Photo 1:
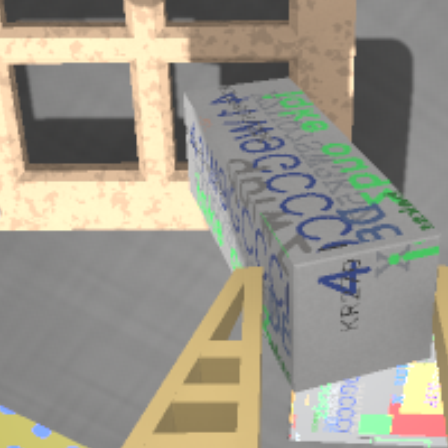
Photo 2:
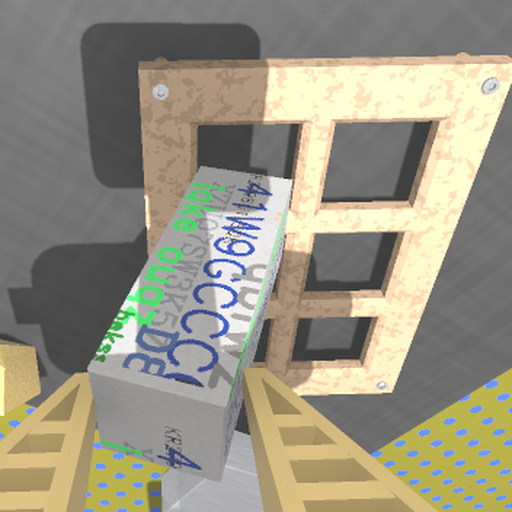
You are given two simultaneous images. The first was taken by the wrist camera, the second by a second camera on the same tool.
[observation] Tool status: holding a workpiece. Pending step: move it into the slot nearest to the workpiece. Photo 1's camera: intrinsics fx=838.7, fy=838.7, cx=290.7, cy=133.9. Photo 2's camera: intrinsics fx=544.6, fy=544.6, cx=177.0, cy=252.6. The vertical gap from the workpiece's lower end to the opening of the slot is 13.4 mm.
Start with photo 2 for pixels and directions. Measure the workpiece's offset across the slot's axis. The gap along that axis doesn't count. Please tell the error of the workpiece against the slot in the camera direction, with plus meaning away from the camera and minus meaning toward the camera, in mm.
+2.4 mm
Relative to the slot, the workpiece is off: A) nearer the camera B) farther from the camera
B
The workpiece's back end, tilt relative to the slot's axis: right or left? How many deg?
left, 19°
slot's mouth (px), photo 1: (230, 121)
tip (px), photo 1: (238, 133)
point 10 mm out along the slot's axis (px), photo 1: (227, 139)
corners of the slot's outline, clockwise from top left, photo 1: (166, 65), (289, 65), (289, 173), (174, 174)
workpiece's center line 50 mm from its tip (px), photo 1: (319, 248)
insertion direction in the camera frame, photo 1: [-0.01, -0.44, 0.90]
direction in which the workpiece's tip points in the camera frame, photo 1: [-0.34, -0.40, 0.85]
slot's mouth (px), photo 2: (247, 174)
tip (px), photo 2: (242, 210)
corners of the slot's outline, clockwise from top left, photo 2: (197, 128), (304, 126), (291, 214), (196, 216)
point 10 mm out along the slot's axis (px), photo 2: (252, 193)
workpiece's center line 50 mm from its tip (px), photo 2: (189, 346)
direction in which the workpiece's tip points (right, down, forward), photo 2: [0.30, -0.60, 0.74]
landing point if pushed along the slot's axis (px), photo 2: (237, 184)
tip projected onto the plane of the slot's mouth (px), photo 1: (240, 108)
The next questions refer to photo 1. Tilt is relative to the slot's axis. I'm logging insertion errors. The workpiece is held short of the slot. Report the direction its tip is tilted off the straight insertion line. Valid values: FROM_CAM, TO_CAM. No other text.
FROM_CAM
